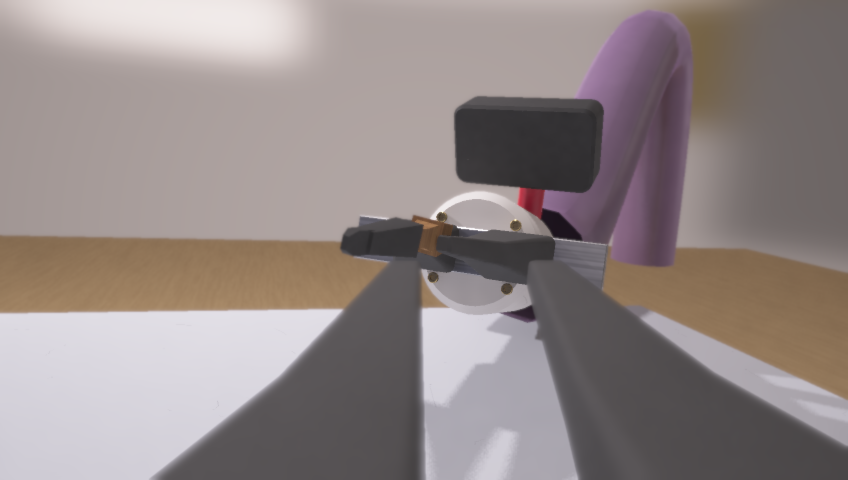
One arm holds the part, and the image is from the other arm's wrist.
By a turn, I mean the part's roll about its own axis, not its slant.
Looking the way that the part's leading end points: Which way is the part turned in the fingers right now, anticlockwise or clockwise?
Anticlockwise
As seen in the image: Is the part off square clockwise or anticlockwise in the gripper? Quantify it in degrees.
Clockwise, 8.0°
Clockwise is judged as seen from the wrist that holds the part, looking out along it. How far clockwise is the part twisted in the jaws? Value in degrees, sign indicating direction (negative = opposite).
-8.0
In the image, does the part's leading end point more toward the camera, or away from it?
Toward
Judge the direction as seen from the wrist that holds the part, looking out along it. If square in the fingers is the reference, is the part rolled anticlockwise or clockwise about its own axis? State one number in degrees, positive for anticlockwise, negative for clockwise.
8.0
